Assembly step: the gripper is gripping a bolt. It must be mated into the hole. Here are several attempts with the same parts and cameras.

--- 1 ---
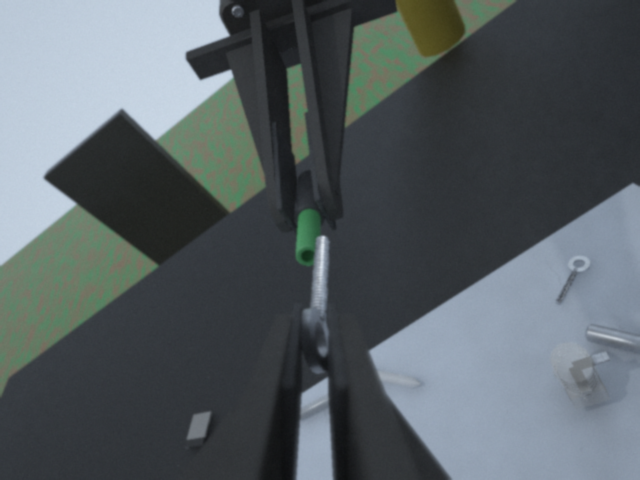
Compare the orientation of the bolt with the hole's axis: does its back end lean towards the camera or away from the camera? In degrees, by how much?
7° away
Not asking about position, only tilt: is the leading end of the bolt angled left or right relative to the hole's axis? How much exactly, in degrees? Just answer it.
3° right
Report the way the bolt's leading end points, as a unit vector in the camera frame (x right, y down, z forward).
[0.05, -0.62, 0.78]

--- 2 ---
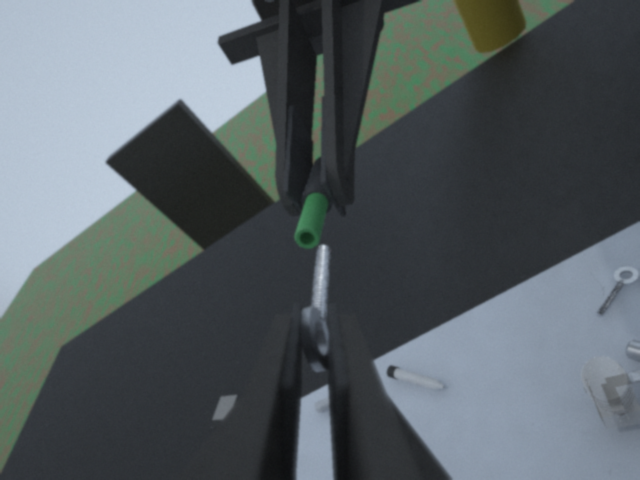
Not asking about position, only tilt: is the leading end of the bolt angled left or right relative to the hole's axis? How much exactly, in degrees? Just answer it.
4° left
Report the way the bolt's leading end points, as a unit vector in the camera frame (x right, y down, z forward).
[0.06, -0.54, 0.84]

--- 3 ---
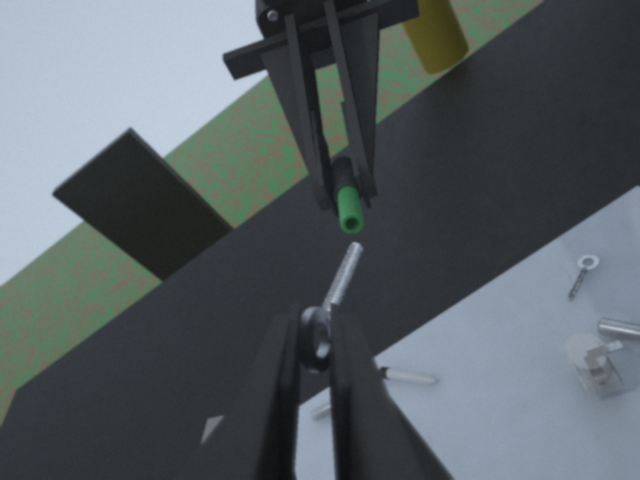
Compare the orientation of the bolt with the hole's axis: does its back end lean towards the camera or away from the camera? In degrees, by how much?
4° away
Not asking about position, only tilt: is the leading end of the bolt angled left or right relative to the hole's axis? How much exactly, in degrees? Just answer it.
20° right
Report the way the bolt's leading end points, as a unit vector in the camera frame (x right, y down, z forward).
[0.31, -0.56, 0.77]

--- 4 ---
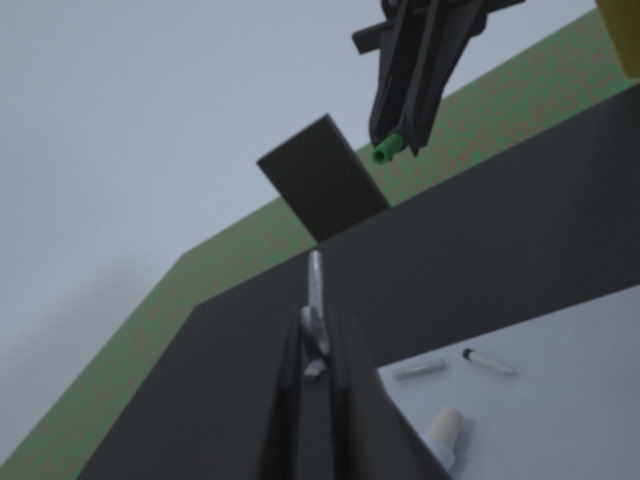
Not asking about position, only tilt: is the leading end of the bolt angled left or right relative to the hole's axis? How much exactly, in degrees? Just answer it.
26° left
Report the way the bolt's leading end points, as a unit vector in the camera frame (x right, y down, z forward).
[-0.01, -0.48, 0.88]

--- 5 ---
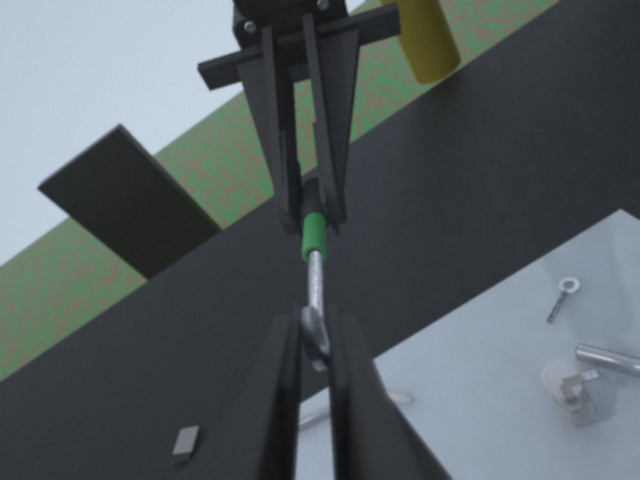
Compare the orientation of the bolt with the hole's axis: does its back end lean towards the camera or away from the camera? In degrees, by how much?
0°
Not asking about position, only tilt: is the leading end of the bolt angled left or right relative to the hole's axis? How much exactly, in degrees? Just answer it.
0°
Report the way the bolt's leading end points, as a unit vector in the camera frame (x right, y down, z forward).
[-0.01, -0.48, 0.88]

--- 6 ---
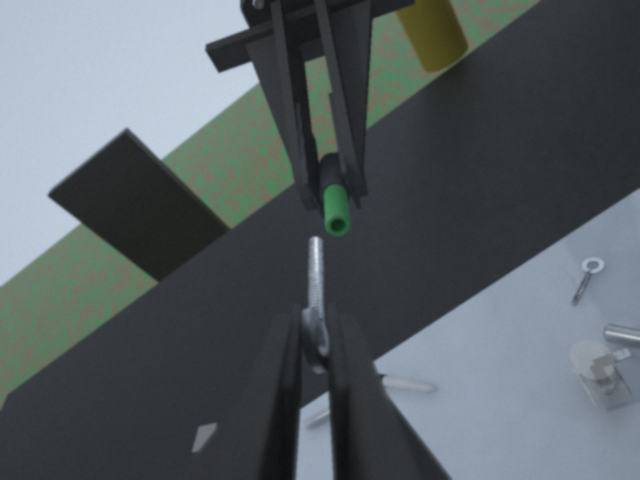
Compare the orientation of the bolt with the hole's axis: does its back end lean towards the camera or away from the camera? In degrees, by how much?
9° away
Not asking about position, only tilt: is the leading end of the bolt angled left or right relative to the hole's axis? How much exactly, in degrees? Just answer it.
1° right
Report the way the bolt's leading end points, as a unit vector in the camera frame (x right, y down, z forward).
[0.00, -0.61, 0.79]

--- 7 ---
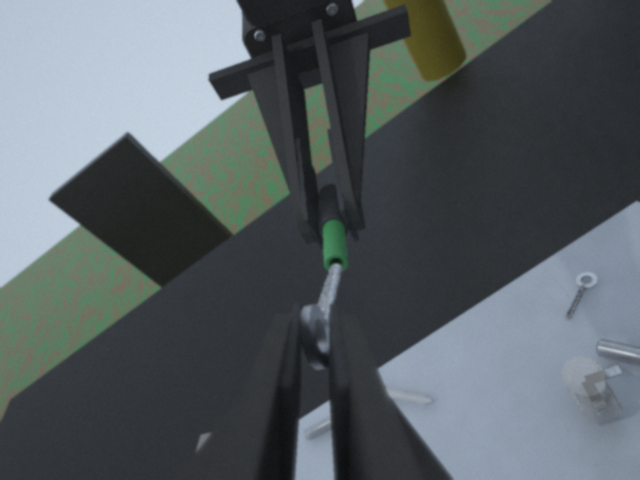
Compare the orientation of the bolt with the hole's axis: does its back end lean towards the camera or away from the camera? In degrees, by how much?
8° towards
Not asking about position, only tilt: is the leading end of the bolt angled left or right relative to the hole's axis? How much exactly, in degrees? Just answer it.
9° right
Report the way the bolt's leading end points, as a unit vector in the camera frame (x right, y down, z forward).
[0.16, -0.36, 0.92]

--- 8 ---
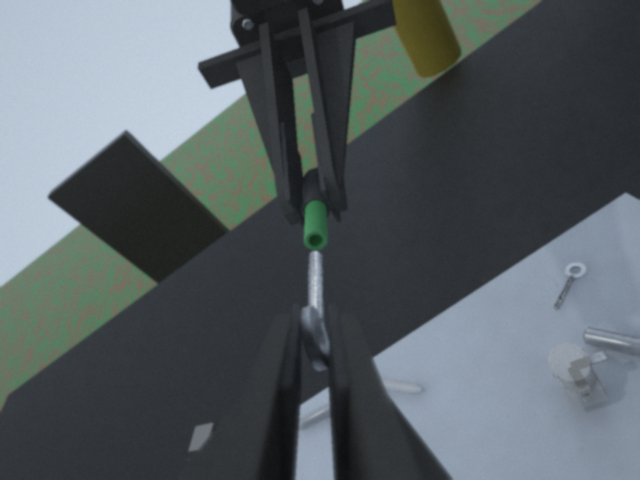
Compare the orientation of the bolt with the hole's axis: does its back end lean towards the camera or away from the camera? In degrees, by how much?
0°
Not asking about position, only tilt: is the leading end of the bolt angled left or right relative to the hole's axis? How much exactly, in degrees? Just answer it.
0°
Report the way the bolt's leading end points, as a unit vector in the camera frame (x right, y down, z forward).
[-0.01, -0.48, 0.88]
